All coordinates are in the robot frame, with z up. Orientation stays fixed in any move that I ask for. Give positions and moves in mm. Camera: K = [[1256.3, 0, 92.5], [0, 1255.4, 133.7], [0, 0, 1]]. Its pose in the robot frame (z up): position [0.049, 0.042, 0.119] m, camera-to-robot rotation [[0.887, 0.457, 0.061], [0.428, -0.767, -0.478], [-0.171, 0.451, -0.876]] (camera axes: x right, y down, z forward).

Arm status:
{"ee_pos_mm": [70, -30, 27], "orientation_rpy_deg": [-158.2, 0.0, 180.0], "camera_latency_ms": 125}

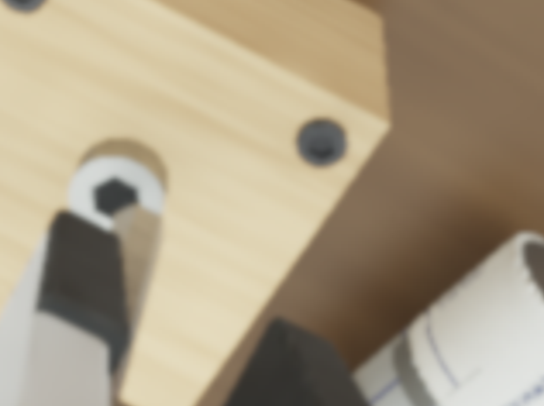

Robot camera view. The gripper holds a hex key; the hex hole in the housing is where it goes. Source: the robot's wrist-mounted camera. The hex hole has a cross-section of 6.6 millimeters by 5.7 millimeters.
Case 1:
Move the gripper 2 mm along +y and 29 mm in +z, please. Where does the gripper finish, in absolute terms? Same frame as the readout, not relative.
[70, -28, 56]
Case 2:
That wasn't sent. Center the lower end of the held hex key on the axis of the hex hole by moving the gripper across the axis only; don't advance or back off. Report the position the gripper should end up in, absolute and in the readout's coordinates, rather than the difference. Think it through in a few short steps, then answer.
Now at [70, -30, 27]
Move by [-3, -2, 0]
x: 70 - 3 = 67
y: -30 - 2 = -32
z: 27 + 0 = 27
Answer: [67, -32, 27]
